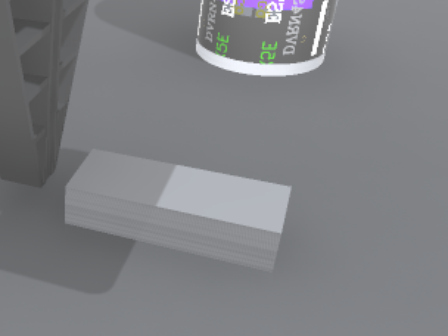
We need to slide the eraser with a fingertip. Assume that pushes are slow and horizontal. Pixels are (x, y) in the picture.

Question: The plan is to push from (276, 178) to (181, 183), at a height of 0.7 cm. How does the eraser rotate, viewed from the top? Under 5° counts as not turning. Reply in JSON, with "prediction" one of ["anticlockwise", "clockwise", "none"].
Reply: {"prediction": "none"}
